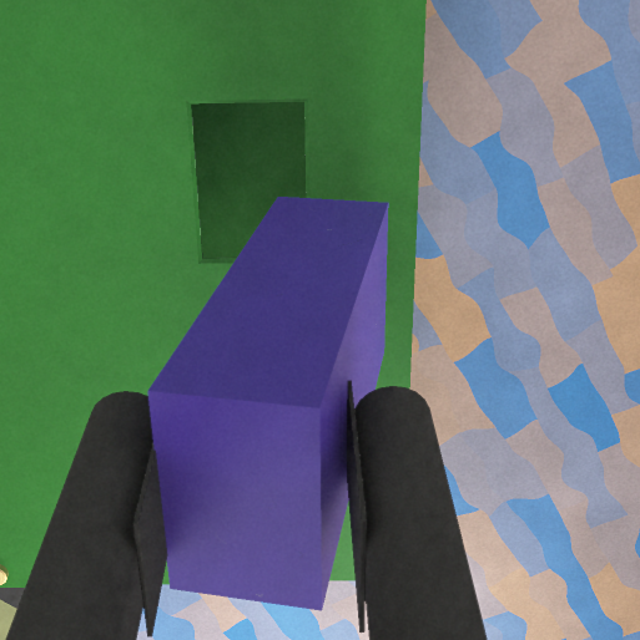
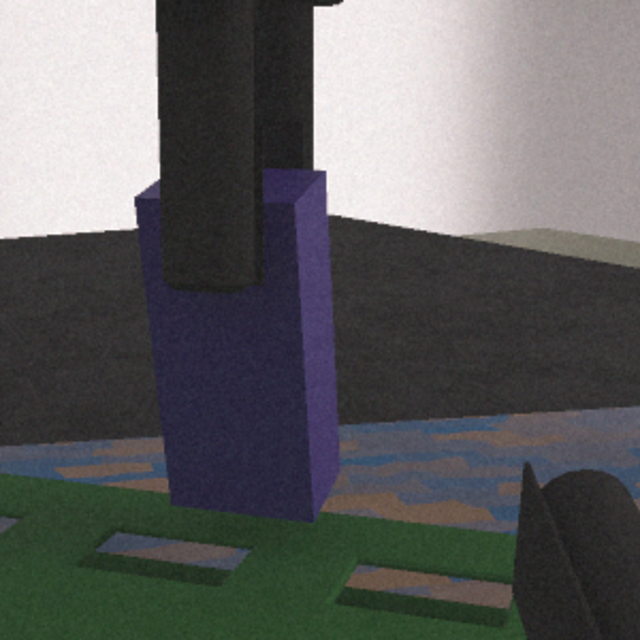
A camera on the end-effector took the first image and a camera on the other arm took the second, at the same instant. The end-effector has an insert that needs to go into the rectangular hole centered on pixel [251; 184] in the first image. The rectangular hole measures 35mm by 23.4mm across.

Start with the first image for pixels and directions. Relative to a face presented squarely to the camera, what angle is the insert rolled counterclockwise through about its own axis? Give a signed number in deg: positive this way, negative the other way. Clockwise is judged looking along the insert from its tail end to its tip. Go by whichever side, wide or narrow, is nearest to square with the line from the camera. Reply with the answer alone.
+20
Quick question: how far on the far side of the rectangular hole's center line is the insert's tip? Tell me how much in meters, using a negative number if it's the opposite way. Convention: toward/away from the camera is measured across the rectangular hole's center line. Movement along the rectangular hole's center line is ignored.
+0.0159
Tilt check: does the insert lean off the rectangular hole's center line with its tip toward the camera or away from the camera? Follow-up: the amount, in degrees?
Toward, 1 degree
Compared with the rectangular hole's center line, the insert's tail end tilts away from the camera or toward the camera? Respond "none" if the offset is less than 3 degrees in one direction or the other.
none
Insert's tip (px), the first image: (332, 276)
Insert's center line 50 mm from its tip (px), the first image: (278, 408)
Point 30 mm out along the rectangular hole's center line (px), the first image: (243, 238)
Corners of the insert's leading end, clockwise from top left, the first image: (278, 196), (388, 202), (384, 351), (282, 342)
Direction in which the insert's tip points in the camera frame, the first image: [0.20, -0.43, 0.88]
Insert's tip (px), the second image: (257, 487)
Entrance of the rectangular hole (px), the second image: (163, 553)
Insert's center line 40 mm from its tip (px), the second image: (244, 331)
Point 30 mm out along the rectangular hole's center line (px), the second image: (160, 426)
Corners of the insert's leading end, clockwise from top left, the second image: (206, 456), (340, 471), (313, 523), (171, 505)
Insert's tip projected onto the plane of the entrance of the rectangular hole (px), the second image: (257, 534)
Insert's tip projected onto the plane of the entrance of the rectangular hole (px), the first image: (330, 253)
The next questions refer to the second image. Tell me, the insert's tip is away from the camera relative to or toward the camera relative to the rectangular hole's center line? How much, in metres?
Away, 0.0096 m
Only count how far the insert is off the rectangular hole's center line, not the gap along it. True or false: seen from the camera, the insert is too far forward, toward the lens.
False
